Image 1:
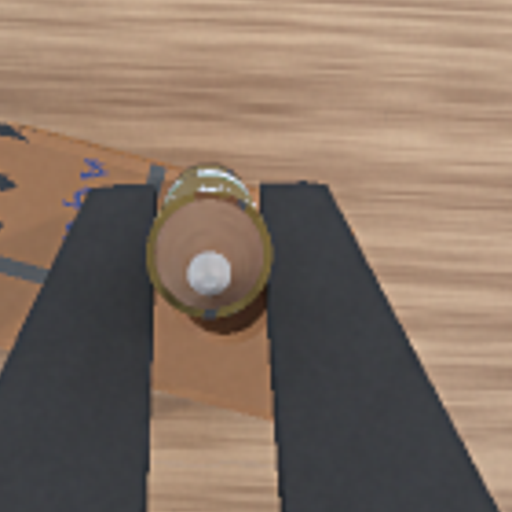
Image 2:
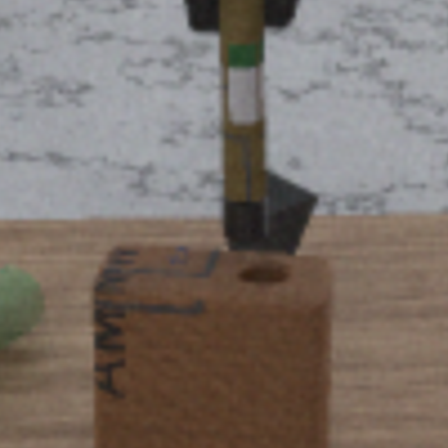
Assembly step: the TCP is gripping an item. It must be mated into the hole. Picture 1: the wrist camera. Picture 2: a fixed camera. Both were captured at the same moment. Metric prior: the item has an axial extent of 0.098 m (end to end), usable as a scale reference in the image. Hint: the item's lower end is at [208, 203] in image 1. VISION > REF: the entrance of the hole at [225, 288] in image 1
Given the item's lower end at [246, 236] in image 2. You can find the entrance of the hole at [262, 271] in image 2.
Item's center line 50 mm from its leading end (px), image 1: [208, 231]
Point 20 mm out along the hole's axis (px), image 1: [234, 304]
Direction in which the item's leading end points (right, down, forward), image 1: [-0.02, 0.04, 1.00]
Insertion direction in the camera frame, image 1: [-0.06, 0.05, 1.00]
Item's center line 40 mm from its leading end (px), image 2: [242, 59]
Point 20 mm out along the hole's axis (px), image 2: [264, 183]
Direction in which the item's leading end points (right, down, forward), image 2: [0.00, 0.91, 0.42]
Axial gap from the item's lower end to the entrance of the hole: 3.9 mm
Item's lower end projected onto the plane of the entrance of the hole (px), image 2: [246, 253]
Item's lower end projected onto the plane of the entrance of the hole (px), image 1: [206, 202]

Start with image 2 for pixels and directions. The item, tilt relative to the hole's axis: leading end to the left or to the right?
Right

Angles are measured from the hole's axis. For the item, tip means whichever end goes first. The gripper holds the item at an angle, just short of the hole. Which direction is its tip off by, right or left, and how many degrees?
Right, 2 degrees

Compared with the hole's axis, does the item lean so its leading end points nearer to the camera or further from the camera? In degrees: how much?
Further, 1°

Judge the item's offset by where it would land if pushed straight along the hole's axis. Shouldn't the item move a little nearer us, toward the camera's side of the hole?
Yes

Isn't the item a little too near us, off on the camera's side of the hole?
No
